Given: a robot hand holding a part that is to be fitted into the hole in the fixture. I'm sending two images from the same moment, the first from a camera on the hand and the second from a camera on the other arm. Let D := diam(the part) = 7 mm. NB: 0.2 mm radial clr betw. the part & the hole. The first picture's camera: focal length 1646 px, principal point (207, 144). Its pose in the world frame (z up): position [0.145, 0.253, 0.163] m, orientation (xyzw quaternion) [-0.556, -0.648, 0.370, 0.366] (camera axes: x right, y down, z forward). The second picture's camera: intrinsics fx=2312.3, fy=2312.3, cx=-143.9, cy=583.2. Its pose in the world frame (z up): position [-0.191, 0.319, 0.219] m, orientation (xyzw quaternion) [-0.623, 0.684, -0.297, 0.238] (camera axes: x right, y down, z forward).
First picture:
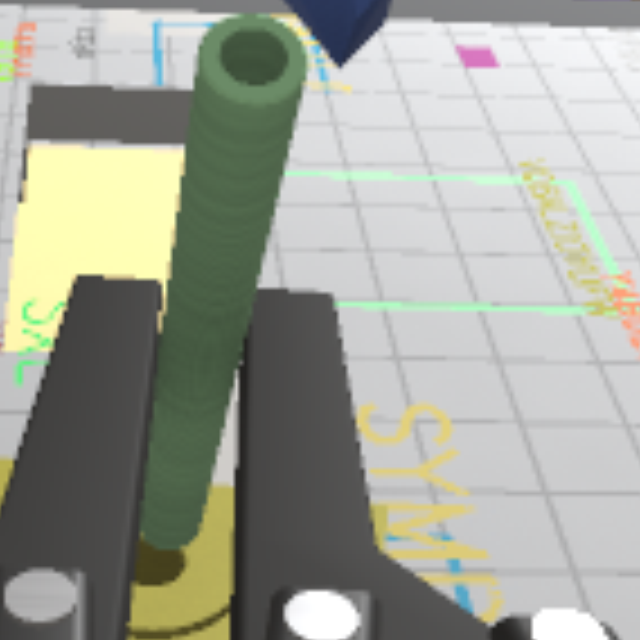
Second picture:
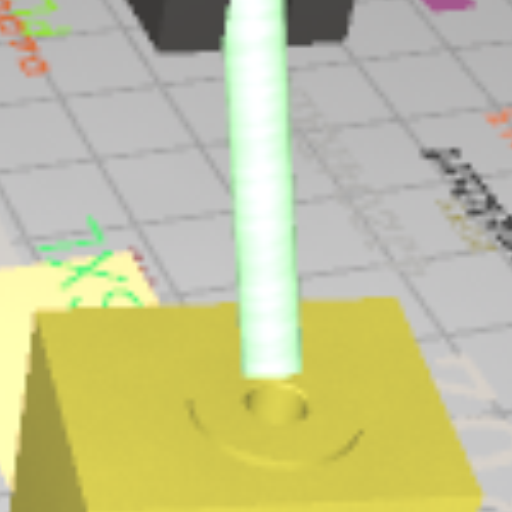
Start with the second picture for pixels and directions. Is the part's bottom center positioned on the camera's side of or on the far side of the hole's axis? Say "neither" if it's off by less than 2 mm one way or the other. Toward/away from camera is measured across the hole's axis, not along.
neither
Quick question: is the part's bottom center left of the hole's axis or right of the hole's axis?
Left
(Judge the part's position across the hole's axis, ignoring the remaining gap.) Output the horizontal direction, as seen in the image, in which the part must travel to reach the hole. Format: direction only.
right
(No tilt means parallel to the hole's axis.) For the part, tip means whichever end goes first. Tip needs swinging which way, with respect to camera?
Away from the camera.
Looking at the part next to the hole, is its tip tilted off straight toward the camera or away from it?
Its tip is tilted off toward the camera.
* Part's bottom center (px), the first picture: (169, 518)
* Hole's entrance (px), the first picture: (150, 561)
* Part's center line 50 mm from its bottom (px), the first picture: (206, 313)
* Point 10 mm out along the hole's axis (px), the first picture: (154, 488)
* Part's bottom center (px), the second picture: (272, 371)
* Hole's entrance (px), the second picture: (276, 402)
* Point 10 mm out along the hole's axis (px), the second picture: (291, 336)
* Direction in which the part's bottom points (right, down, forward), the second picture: [0.10, 0.96, 0.27]
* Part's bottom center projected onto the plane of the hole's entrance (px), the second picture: (264, 407)
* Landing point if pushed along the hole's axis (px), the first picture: (166, 558)
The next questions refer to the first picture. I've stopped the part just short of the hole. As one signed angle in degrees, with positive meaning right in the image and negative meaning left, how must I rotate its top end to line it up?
-2.0°
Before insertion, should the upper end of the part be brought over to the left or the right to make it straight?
left
